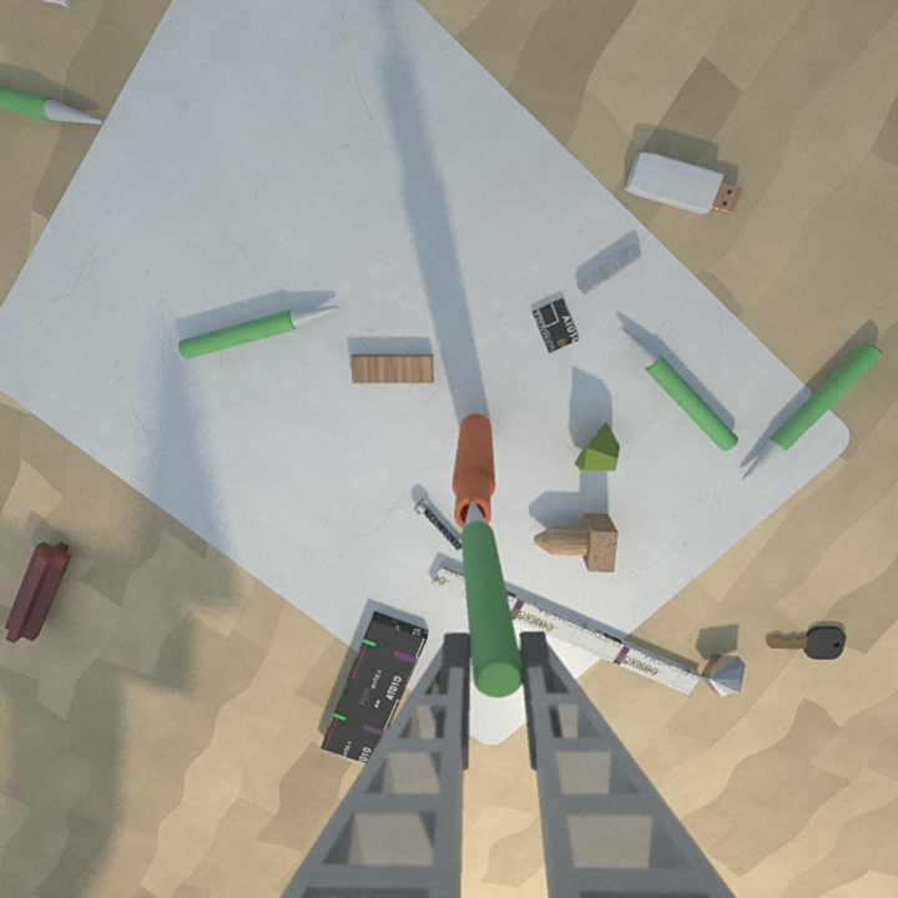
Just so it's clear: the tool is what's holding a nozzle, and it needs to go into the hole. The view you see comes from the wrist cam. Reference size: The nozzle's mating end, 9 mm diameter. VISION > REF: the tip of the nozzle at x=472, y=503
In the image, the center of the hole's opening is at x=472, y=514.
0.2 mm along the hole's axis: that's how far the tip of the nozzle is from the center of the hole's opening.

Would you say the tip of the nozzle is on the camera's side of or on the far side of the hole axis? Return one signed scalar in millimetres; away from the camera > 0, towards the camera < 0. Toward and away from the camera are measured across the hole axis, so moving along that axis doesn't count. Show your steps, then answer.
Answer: Tip at x=472, y=503, hole at x=472, y=514
Gap along the axis ≈ 0.2 mm
Pushed straight in, it lands at x=472, y=502
Its miss has a component of 11.8 px towards the camera
Scale that way ≈ 2.5 px/mm
Offset = 11.8 / 2.5 = 4.7 mm
Answer: -4.7
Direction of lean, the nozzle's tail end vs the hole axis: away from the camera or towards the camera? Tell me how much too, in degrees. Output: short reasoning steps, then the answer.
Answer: Tip at x=472, y=503
50 mm back along its center line: x=483, y=575
If it were straight, that would be at x=469, y=573
The difference has a component of 1.4 px away from the camera
At about 3.16 px/mm, that's 1.4 / 3.16 = 0.4 mm
Its tail end leans asin(0.4 / 50) = 0° that way
Answer: 0 degrees
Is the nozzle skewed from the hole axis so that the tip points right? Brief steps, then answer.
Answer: Tip at x=472, y=503
50 mm back along its center line: x=483, y=575
If it were straight, that would be at x=469, y=573
The difference has a component of 13.6 px right
At about 3.58 px/mm, that's 13.6 / 3.58 = 3.8 mm
Its tail end leans asin(3.8 / 50) = 4° that way, so its tip points left
Answer: no
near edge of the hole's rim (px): x=473, y=502
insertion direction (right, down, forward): [0.06, -0.30, 0.95]
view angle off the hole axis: 24 degrees
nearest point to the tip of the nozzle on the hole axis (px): x=472, y=514
